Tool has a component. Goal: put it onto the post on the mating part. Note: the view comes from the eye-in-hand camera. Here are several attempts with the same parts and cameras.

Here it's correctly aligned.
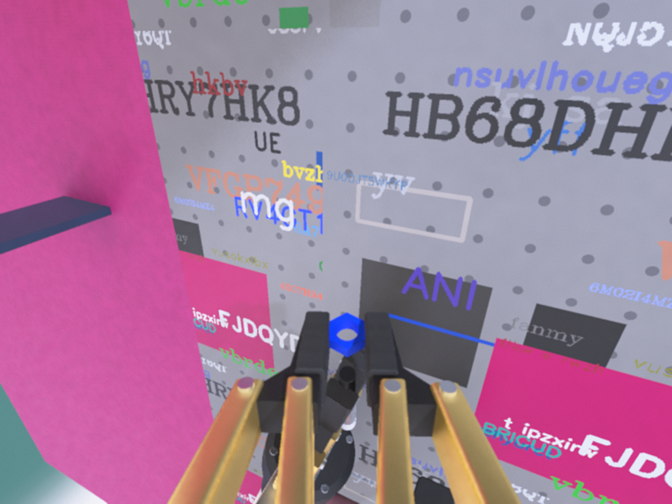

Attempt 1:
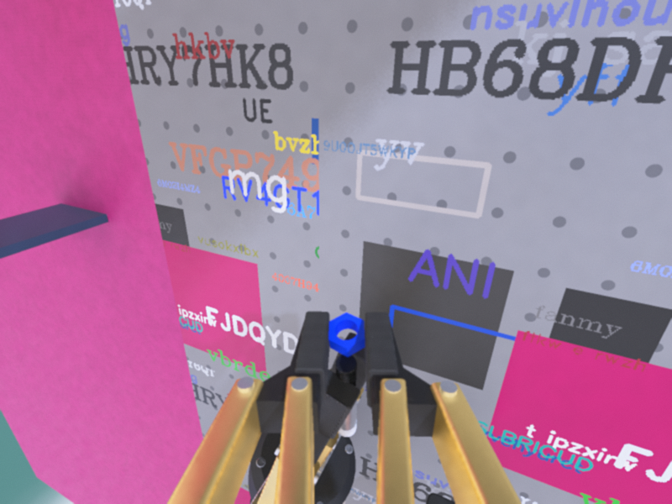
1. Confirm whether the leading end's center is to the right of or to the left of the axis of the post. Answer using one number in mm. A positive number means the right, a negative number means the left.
0.6
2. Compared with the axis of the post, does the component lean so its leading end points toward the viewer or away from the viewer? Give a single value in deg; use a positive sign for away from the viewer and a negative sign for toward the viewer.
1
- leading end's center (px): [347, 338]

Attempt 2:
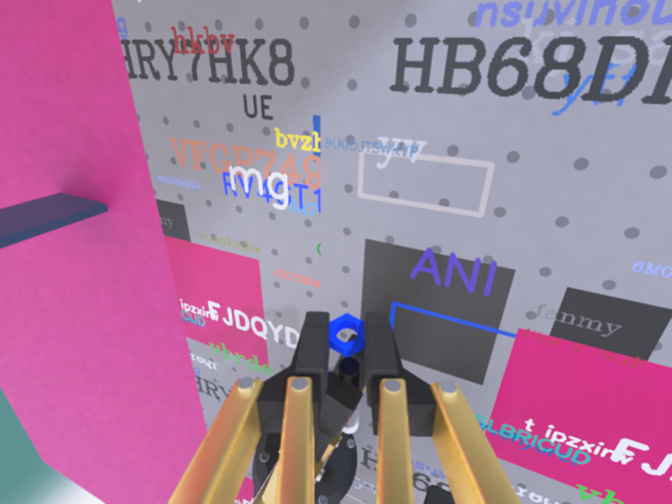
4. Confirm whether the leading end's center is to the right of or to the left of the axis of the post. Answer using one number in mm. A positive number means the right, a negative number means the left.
-0.8
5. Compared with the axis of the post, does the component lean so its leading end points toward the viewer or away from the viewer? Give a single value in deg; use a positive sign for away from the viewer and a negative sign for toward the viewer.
4
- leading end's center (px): [347, 338]

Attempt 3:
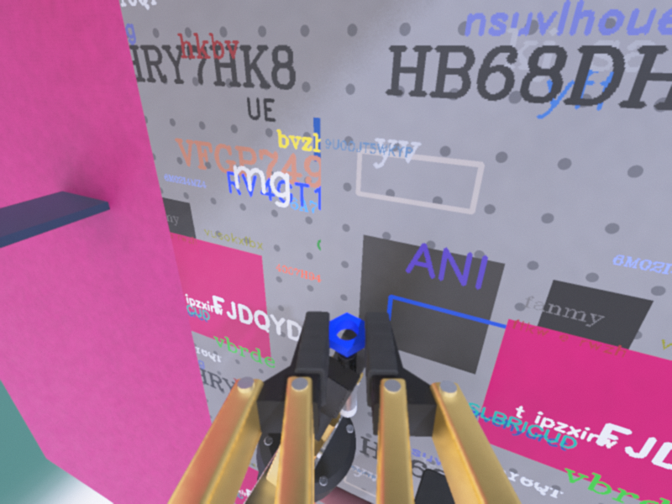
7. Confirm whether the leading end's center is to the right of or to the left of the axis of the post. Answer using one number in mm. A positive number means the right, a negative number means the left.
0.0
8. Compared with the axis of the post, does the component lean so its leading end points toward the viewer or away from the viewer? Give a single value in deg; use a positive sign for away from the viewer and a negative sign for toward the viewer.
0
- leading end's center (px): [347, 338]

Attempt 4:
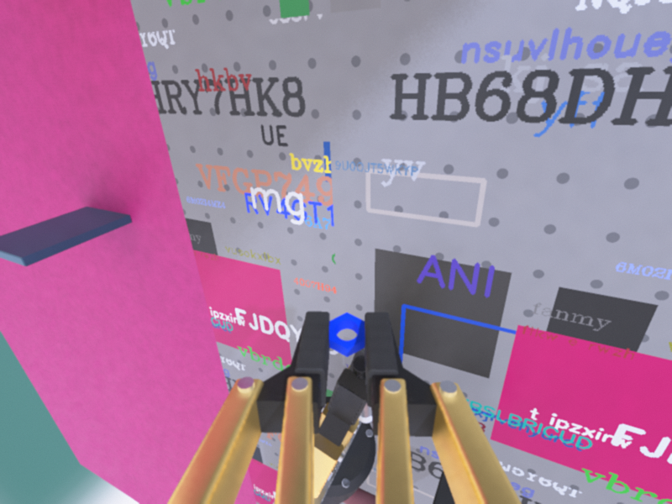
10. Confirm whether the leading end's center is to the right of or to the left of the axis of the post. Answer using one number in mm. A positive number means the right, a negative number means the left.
-4.8
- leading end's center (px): [347, 338]

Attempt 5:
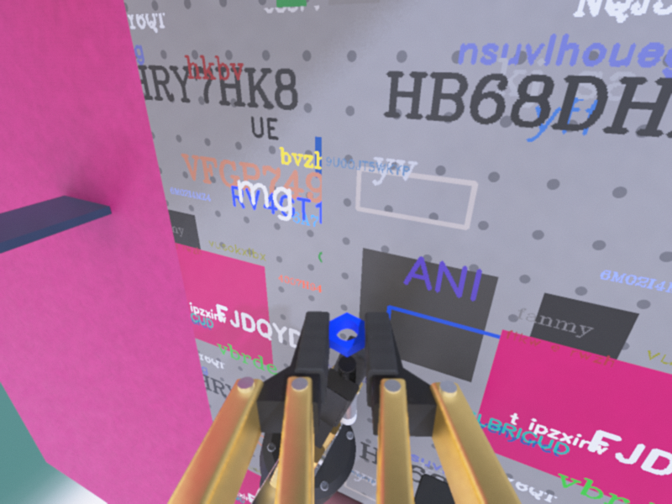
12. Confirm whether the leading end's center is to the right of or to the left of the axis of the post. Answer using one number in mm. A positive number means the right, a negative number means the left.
0.1
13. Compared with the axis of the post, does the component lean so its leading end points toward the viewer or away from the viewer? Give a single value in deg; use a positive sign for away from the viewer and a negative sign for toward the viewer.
0
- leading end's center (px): [347, 338]
